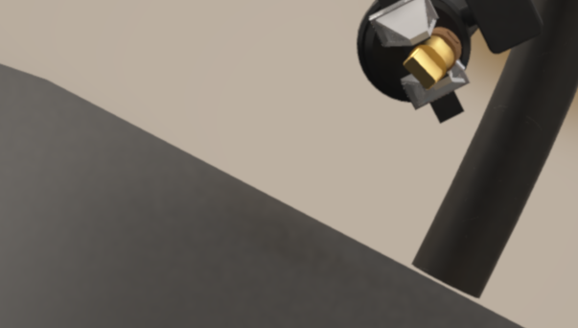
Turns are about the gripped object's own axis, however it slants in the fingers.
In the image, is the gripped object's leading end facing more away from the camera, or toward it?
Toward
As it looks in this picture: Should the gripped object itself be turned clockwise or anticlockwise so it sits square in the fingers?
Clockwise
